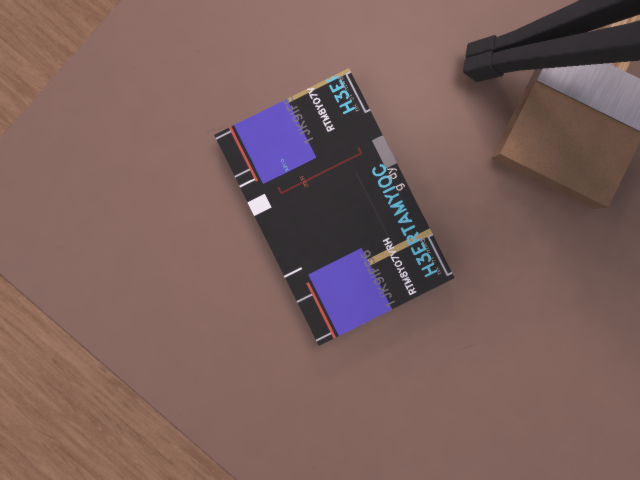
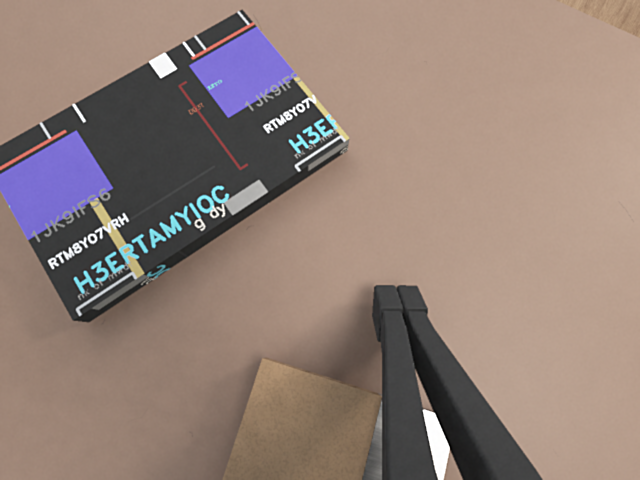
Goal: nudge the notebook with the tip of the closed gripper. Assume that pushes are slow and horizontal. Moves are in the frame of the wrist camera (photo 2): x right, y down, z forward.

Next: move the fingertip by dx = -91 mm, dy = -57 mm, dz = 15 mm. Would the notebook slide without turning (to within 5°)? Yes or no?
Yes

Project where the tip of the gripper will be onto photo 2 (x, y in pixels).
(177, 163)
